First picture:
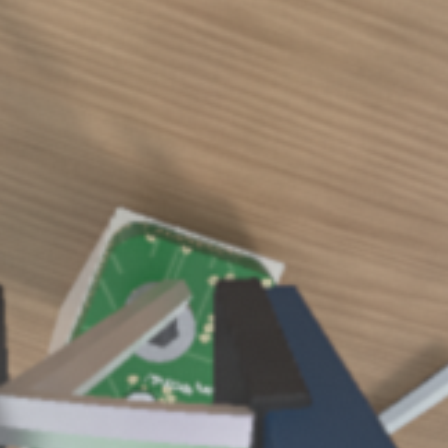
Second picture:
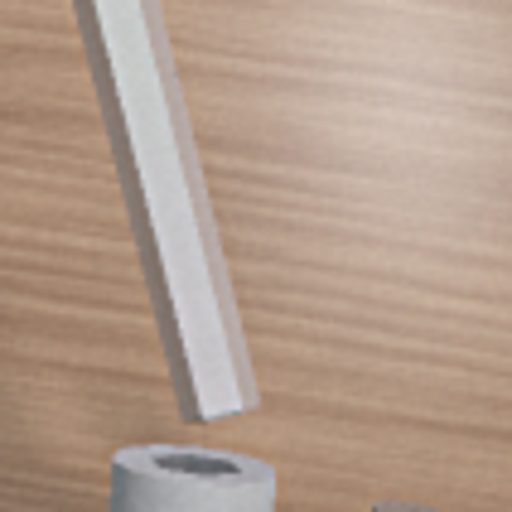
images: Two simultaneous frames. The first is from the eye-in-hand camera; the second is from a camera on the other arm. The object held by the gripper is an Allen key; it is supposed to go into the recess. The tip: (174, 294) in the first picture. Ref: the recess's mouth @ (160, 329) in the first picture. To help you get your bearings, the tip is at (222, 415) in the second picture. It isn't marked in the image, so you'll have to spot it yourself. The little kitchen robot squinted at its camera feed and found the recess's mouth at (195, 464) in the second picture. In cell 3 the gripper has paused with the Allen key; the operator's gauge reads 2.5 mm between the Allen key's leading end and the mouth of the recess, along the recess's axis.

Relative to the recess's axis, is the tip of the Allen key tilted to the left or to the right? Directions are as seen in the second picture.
right
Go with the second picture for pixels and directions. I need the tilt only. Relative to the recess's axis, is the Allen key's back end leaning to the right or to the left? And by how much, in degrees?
19° left
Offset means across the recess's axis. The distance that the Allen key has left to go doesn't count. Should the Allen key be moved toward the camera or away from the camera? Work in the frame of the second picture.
toward the camera
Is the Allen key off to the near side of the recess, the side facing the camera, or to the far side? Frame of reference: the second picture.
far
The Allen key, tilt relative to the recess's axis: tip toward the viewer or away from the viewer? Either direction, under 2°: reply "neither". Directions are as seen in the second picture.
toward
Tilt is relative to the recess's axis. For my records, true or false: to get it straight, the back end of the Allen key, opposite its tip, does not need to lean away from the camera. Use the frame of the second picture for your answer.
True
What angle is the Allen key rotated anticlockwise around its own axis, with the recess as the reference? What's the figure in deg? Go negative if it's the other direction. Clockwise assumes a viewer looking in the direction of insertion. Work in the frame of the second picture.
22
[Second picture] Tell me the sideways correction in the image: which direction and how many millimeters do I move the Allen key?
Left, 1.8 mm
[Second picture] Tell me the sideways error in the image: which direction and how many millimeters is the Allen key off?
Right, 1.8 mm
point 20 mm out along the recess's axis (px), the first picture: (170, 373)
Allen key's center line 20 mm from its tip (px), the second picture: (158, 165)
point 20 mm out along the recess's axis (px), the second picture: (217, 204)
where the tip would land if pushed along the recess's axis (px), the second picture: (219, 445)
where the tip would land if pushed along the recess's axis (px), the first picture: (173, 289)
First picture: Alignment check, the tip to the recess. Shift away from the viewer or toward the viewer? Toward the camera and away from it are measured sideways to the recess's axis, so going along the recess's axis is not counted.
away
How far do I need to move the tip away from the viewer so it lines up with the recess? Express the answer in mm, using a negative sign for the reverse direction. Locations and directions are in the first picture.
6.8
